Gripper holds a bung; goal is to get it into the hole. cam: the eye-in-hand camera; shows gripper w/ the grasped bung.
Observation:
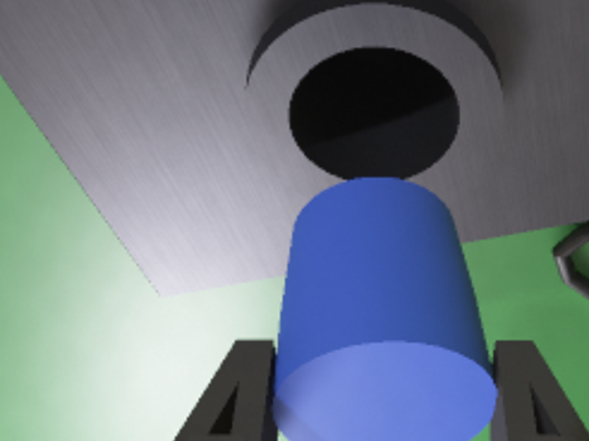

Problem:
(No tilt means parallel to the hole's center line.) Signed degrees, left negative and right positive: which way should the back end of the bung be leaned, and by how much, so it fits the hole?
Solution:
-2°

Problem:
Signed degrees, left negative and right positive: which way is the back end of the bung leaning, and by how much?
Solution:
+2°

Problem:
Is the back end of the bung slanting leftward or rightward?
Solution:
It slants rightward.

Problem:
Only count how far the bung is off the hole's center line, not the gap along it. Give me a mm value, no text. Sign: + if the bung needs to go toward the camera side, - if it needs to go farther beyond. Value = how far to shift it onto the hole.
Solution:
1.0

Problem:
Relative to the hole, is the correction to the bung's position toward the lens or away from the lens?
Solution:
Toward the lens
